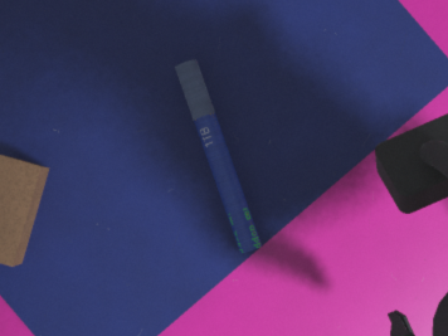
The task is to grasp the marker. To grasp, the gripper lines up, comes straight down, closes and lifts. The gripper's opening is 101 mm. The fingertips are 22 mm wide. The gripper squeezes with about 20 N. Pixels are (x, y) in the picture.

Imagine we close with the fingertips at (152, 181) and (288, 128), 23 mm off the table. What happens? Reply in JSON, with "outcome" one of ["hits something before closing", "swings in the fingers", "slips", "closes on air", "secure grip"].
{"outcome": "closes on air"}
